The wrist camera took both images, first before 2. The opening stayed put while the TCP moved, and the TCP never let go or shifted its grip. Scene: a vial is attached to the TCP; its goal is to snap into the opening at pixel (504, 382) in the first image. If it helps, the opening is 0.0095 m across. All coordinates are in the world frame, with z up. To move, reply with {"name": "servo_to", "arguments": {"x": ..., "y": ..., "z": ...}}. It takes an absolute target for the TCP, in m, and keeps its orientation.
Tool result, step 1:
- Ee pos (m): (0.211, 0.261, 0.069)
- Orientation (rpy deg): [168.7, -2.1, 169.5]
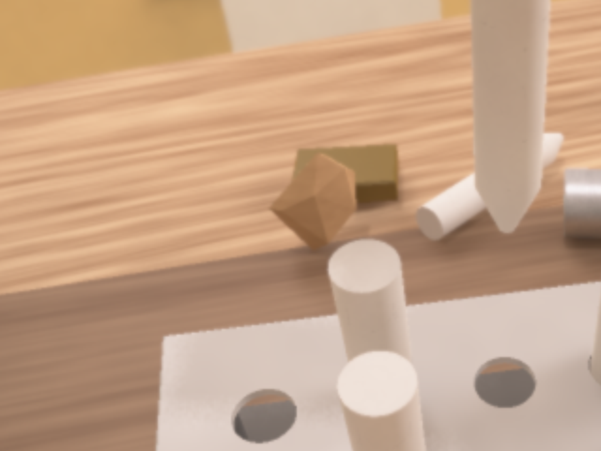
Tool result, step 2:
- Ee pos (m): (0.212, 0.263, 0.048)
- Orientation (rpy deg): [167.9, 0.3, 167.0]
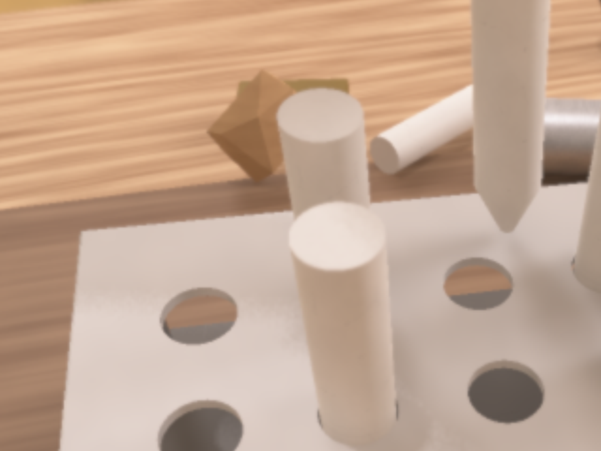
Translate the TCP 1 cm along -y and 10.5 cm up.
{"name": "servo_to", "arguments": {"x": 0.212, "y": 0.253, "z": 0.153}}
